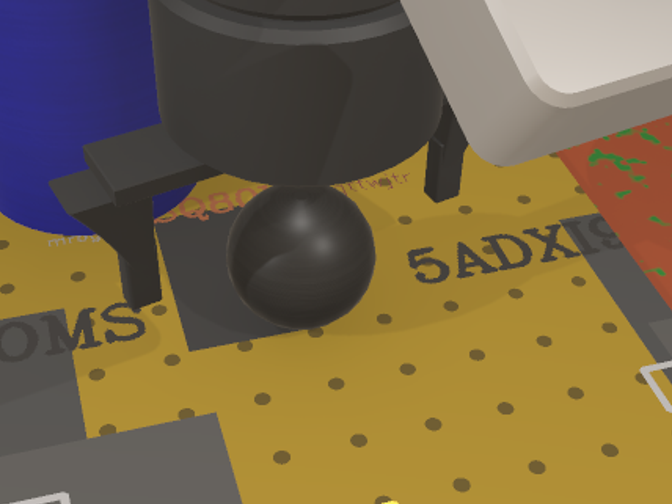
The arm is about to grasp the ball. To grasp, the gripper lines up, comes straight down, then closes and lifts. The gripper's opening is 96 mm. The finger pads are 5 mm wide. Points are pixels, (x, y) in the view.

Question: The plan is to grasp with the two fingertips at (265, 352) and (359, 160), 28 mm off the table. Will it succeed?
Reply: Yes.
